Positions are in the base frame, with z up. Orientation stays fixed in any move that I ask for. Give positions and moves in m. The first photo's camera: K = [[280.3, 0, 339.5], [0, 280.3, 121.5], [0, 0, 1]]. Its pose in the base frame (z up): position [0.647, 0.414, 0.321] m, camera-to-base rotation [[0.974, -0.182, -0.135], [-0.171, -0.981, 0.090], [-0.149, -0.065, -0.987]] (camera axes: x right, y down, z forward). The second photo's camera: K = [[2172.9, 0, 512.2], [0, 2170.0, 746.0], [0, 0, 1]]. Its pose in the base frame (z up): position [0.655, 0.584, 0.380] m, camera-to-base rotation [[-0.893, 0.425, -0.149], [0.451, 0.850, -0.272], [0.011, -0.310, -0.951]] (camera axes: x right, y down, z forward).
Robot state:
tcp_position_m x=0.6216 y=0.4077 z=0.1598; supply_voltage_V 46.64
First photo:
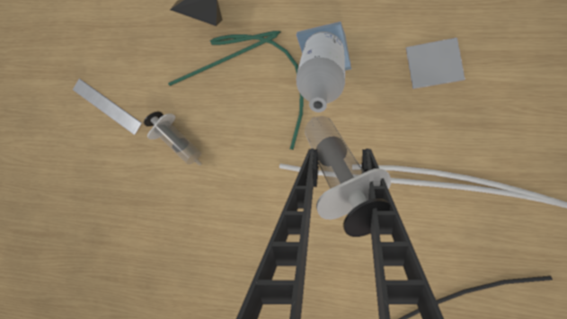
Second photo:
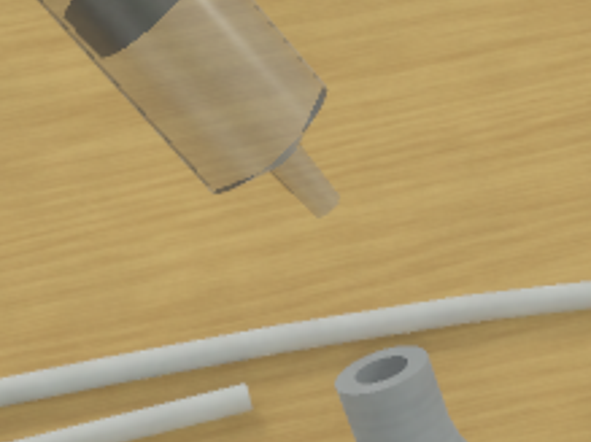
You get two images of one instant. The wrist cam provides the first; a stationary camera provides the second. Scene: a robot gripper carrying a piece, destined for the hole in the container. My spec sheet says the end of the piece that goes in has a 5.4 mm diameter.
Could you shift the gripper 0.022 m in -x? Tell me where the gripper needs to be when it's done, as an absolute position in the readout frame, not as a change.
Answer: x=0.5996 y=0.4077 z=0.1598

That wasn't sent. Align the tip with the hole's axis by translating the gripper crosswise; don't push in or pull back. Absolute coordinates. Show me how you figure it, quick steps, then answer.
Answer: Now at x=0.6216 y=0.4077 z=0.1598
Move by x=-0.0002 y=-0.0038 z=-0.0033
x: 0.6216 - 0.0002 = 0.6214
y: 0.4077 - 0.0038 = 0.4039
z: 0.1598 - 0.0033 = 0.1565
Answer: x=0.6214 y=0.4039 z=0.1565
